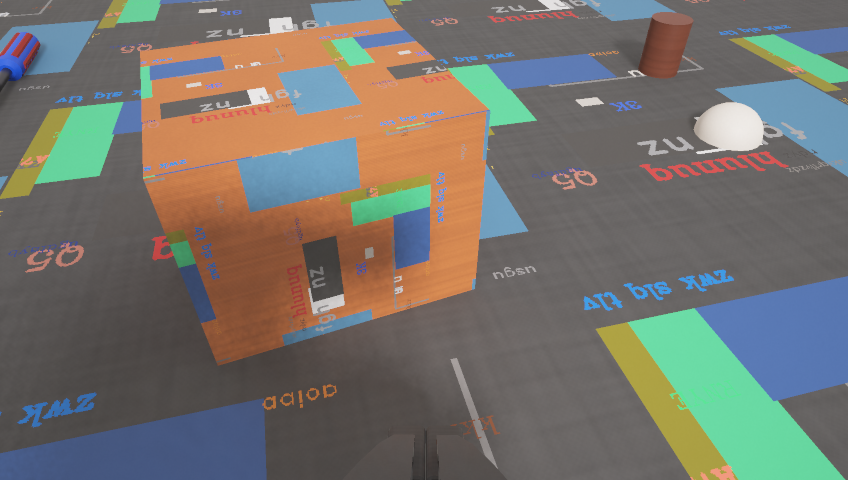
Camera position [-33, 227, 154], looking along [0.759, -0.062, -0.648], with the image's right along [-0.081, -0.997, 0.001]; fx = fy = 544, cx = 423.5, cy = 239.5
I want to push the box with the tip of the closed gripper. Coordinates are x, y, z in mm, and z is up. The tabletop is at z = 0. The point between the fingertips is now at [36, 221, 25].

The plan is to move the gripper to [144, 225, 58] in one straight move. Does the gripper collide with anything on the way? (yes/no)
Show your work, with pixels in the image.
Path of the gripper's tip: [425, 451] to [389, 125]
Height above the table: 25 mm to 58 mm
After 67 mm, a finger hits the box at [373, 210].
Answer: yes
